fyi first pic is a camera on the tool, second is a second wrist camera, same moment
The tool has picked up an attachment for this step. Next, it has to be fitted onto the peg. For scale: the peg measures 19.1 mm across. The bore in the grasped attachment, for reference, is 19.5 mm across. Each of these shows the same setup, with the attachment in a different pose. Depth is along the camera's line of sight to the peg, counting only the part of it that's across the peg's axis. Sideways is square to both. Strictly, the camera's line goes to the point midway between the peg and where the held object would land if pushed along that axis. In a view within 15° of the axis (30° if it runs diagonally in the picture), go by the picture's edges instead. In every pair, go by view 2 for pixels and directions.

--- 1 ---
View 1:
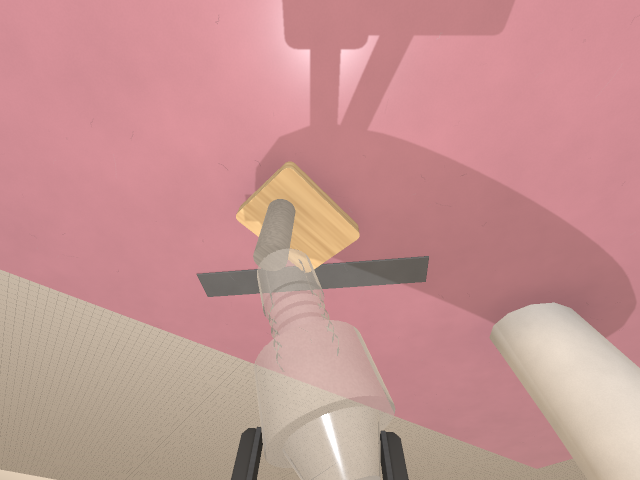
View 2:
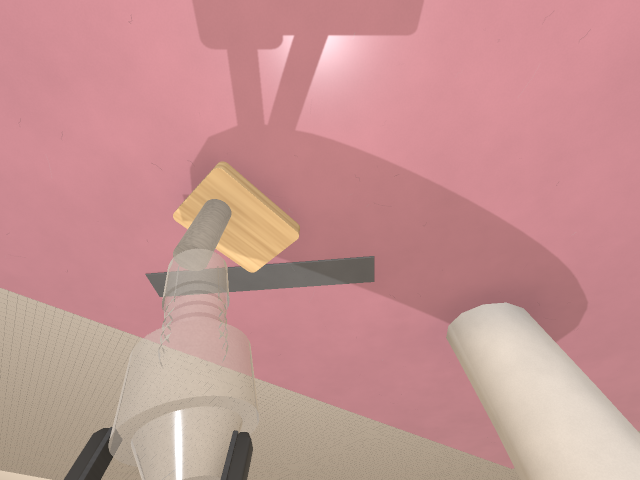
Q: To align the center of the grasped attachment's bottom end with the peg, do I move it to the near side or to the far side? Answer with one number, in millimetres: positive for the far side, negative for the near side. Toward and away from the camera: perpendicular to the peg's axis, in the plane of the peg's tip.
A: 7.4
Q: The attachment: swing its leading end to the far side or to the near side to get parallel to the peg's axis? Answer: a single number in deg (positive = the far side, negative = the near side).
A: -10
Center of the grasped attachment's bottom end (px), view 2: [198, 270]
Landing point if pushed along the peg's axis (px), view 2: [206, 254]
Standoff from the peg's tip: 12.6 mm

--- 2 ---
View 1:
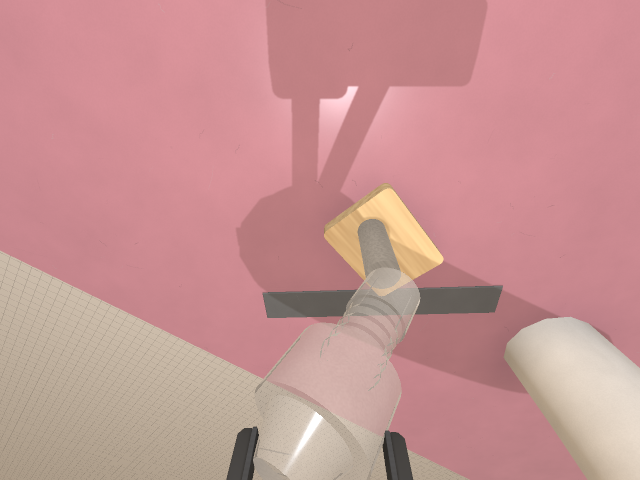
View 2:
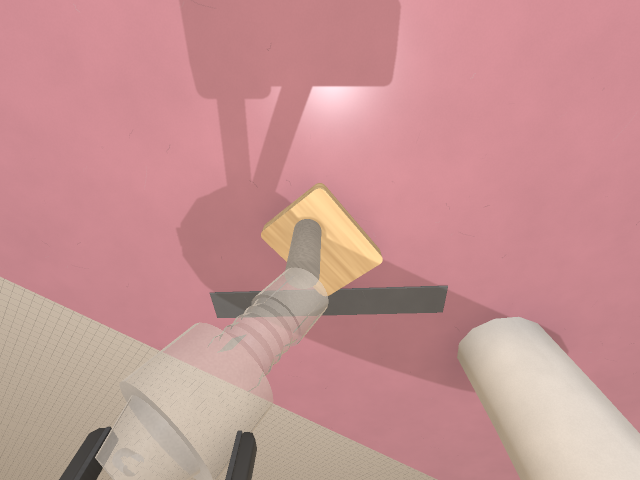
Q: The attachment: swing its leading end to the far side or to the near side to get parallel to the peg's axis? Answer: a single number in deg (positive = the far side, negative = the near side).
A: 4
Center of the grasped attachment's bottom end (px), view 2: [304, 291]
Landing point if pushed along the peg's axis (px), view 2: [306, 275]
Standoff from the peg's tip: 13.4 mm

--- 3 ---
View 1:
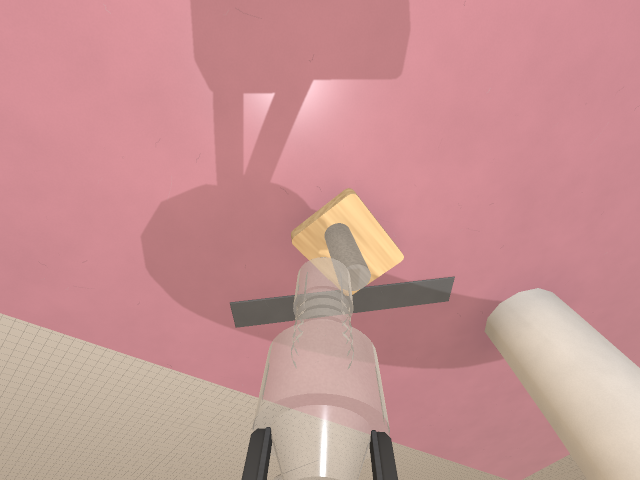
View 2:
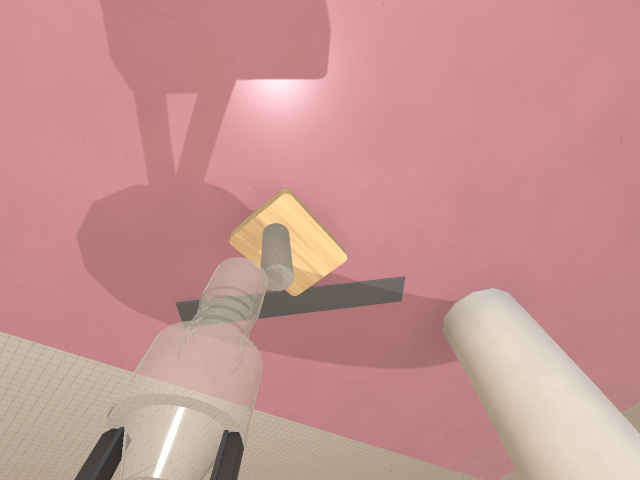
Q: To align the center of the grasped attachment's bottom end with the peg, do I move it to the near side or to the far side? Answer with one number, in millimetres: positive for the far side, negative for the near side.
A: 3.2
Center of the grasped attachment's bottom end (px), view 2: [241, 278]
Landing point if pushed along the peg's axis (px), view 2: [242, 272]
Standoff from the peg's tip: 5.4 mm
